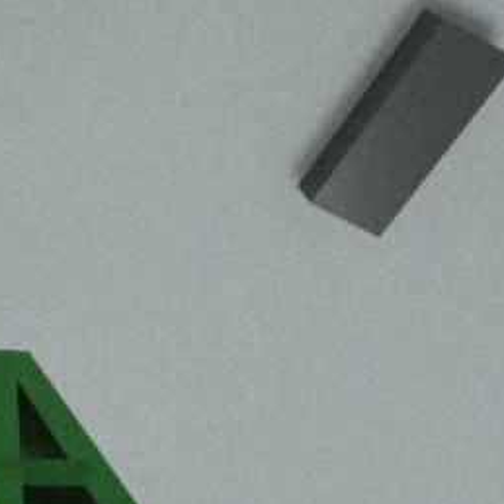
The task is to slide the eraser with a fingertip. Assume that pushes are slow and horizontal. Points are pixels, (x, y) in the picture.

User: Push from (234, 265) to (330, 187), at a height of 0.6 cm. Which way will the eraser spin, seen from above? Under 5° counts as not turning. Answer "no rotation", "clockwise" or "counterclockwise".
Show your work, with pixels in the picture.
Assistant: In the picture, it goes mostly right.
The center of mass is at (401, 126).
The push's line passes through the center of mass.
Pushing right, through the center of mass, slides it with almost no turn.
Answer: no rotation
